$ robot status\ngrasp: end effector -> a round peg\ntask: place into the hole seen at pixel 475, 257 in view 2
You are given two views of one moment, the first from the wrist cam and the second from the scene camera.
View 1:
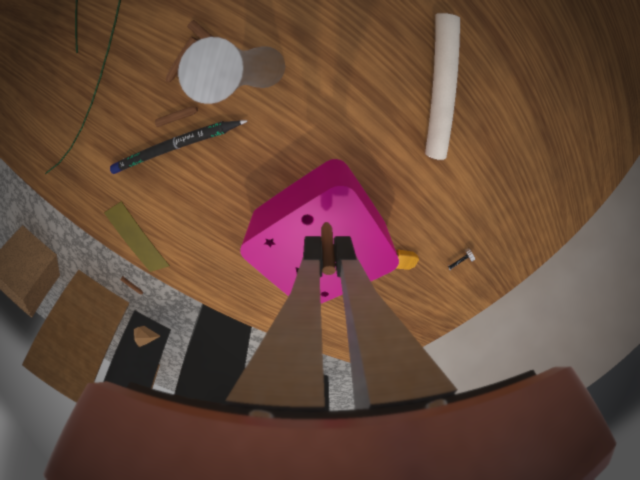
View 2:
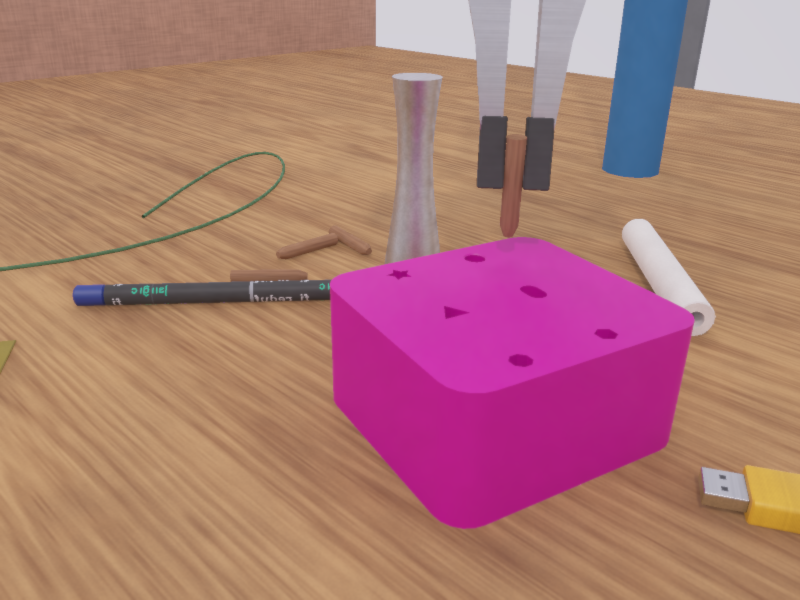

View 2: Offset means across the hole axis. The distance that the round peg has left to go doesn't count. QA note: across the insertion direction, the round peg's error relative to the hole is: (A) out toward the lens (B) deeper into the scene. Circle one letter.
B
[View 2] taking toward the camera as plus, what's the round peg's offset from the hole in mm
-3.0 mm
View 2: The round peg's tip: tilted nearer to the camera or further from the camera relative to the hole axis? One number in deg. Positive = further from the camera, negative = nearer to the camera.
3.8
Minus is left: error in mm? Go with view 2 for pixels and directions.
11.1 mm
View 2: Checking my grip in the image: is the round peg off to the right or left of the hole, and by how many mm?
Right, 11.1 mm
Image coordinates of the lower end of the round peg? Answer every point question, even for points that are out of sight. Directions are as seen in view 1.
(326, 224)
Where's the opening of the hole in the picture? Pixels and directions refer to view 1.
(307, 219)
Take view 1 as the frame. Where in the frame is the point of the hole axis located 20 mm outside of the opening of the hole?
(306, 240)
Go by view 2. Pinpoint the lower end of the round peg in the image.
(508, 235)
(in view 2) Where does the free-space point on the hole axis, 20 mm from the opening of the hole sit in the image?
(478, 204)
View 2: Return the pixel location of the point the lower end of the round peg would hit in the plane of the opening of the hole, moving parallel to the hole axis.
(506, 256)
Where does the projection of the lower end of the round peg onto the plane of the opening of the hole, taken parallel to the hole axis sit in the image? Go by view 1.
(325, 216)
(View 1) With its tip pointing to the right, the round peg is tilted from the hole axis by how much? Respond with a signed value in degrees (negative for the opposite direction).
0.0
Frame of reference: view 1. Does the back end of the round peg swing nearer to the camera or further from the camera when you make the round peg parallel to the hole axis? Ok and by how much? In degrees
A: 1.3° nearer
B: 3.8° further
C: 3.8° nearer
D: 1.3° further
C
